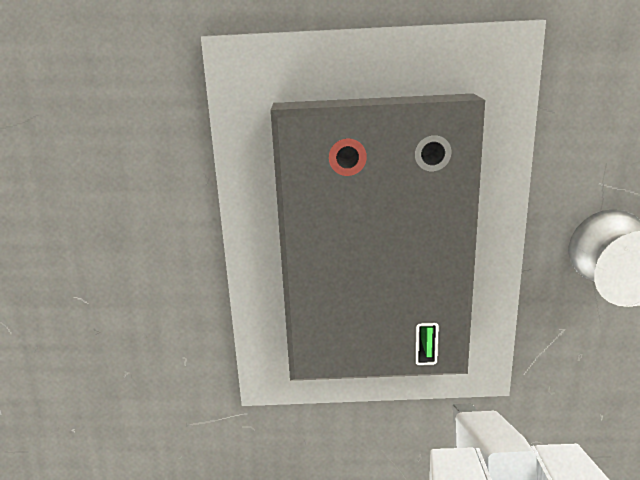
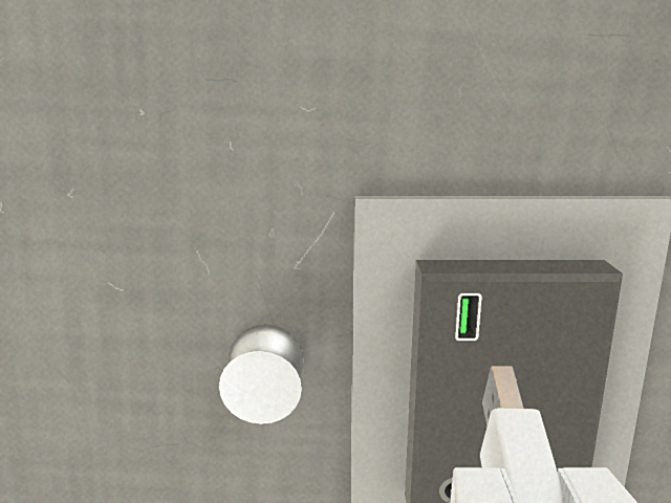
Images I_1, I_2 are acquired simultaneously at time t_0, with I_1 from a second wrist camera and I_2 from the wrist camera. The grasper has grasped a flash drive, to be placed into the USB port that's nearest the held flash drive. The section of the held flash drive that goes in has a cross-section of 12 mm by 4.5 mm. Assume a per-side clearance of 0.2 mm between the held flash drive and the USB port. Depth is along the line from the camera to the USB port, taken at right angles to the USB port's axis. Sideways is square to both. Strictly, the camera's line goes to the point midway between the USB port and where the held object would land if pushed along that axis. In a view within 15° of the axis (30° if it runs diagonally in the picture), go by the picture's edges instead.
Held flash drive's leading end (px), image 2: (496, 384)
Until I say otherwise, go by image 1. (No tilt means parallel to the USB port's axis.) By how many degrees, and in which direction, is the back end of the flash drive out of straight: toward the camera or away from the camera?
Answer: 19°, toward the camera
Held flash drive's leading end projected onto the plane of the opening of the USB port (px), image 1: (433, 345)
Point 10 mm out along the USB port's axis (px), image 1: (433, 363)
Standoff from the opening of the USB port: 36.6 mm
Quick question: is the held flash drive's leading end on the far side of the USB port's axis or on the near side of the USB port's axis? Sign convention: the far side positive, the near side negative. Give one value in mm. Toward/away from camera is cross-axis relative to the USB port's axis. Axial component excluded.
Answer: +1.0
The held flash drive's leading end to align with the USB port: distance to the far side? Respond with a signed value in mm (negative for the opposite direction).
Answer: -1.0
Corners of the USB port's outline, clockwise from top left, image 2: (460, 295), (479, 295), (475, 338), (457, 338)
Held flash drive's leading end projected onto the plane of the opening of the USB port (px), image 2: (461, 315)
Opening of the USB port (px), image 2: (468, 317)
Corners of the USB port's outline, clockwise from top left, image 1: (418, 325), (436, 325), (434, 362), (417, 363)
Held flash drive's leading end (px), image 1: (463, 429)
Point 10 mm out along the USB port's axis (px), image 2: (476, 333)
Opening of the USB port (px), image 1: (426, 344)
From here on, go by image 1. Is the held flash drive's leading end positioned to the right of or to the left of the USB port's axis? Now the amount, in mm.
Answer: 1.6 mm right
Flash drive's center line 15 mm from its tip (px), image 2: (511, 445)
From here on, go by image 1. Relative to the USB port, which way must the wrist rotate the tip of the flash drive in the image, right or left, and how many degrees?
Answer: Right, 8 degrees
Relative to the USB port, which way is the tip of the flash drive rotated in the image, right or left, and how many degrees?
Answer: Left, 8 degrees
